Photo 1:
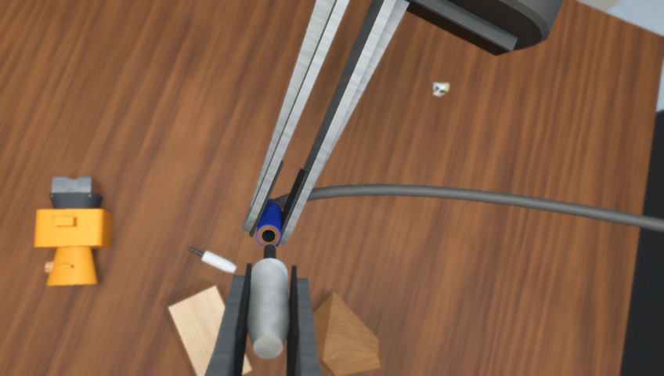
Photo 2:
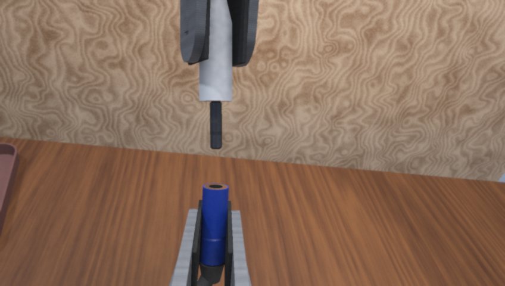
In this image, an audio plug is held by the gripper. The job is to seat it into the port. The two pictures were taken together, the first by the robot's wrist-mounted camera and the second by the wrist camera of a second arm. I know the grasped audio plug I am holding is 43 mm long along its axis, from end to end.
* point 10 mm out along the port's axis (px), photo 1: (267, 248)
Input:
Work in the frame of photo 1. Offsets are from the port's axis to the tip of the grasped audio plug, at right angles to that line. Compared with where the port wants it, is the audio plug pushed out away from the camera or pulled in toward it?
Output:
Pulled in
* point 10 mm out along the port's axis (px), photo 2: (217, 153)
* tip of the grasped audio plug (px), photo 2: (216, 148)
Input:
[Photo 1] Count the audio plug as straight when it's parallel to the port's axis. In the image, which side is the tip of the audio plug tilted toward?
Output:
Left
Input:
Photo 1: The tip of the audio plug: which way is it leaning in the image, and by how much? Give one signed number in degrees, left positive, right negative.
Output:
2°
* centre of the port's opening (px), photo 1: (268, 235)
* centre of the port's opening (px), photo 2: (215, 186)
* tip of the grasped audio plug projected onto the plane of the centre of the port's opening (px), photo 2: (214, 187)
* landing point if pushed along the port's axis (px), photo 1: (271, 233)
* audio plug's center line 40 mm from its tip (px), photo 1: (268, 337)
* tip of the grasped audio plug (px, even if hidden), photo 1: (269, 248)
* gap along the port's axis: 12 mm
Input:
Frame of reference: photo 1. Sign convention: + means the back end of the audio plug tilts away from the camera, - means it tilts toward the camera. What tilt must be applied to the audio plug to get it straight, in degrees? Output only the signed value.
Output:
-5
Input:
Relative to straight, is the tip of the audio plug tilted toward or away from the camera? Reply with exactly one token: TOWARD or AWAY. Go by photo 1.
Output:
TOWARD
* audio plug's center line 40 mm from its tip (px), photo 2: (215, 9)
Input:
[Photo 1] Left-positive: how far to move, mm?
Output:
1 mm
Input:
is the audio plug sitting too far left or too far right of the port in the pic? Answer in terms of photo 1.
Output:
too far right
